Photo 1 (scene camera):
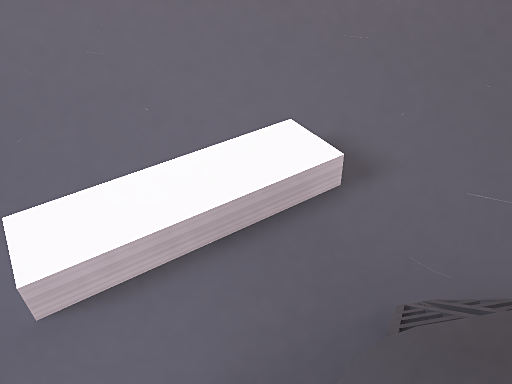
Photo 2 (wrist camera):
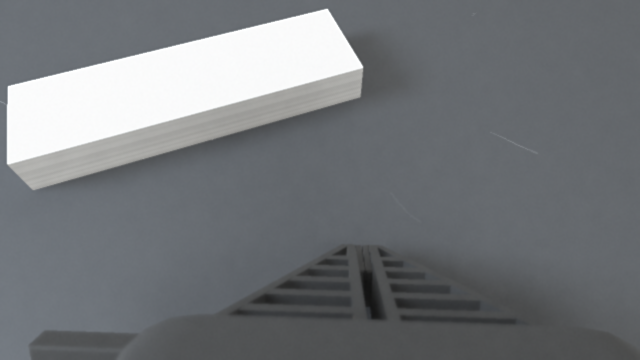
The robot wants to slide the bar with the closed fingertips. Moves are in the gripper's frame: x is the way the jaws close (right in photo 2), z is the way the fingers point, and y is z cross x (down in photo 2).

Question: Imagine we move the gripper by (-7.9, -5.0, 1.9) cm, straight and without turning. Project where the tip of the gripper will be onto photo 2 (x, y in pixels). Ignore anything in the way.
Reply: (136, 98)

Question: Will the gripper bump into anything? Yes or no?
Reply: No

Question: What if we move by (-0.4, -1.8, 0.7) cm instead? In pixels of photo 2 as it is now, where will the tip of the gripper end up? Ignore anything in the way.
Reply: (349, 202)

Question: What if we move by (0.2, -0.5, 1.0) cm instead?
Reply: (365, 237)
